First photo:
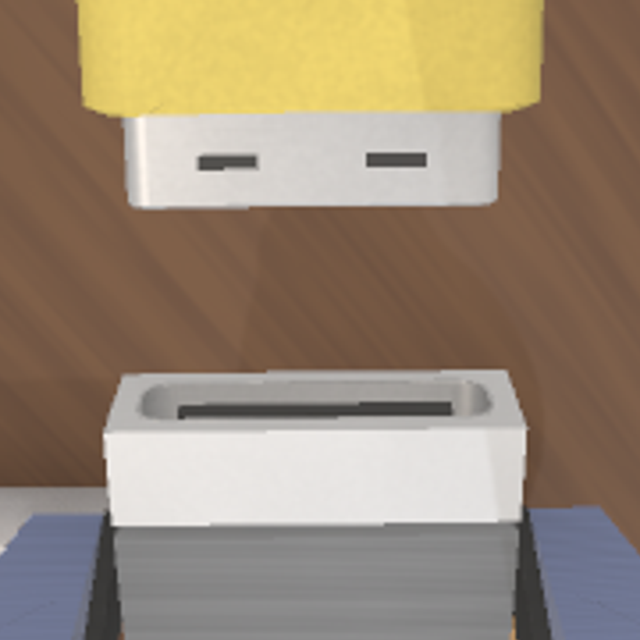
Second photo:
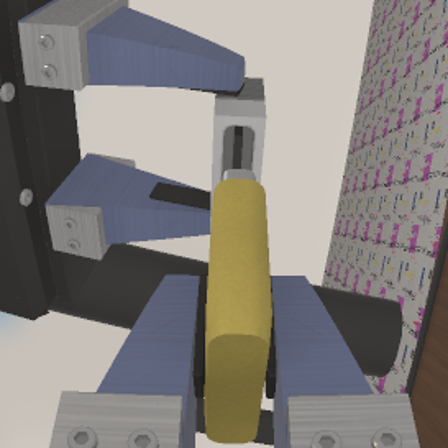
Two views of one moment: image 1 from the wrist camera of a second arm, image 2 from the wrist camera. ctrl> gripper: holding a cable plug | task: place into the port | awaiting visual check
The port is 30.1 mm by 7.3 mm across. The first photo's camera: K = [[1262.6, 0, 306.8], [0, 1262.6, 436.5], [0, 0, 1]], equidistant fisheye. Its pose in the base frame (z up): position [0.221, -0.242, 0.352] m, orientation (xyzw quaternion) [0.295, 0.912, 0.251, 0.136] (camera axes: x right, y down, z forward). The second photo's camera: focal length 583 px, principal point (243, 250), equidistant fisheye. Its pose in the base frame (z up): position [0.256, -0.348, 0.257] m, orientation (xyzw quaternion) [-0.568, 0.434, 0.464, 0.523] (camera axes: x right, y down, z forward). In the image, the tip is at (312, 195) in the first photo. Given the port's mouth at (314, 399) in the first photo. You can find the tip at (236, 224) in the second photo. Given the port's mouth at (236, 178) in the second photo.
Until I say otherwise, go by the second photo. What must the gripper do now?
It's lined up and straight, so push it straight in.
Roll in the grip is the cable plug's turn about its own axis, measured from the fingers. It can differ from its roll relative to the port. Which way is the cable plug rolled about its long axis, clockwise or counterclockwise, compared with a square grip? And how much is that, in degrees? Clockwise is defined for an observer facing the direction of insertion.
clockwise, 3°
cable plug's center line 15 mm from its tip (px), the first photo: (310, 11)
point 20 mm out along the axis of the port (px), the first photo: (312, 173)
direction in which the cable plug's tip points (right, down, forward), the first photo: [0.01, 0.90, 0.44]
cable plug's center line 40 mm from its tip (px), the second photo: (234, 367)
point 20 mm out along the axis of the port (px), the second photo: (235, 229)
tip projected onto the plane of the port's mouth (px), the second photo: (236, 178)
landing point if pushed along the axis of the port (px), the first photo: (315, 399)
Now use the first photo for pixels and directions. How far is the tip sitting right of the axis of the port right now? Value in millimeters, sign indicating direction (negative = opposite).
0.0
